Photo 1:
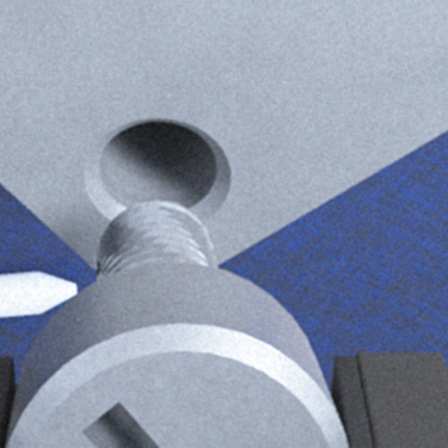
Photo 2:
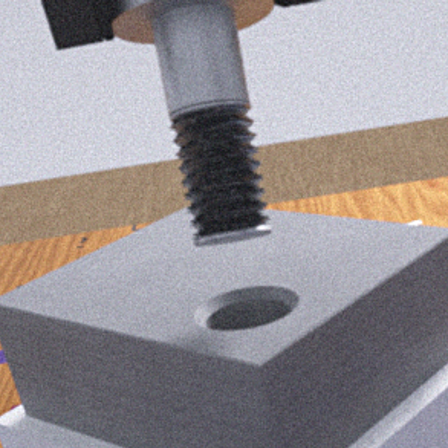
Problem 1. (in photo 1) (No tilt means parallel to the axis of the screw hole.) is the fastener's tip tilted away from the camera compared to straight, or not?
yes
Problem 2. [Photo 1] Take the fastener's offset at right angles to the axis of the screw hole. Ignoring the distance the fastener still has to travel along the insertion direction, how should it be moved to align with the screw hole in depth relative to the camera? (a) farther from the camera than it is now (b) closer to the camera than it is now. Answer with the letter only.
b
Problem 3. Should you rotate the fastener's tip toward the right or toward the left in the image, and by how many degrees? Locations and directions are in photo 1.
Toward the right, 2.6°
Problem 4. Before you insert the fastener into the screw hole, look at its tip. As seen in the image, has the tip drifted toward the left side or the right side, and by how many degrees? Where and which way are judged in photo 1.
The left side, 2.6 degrees
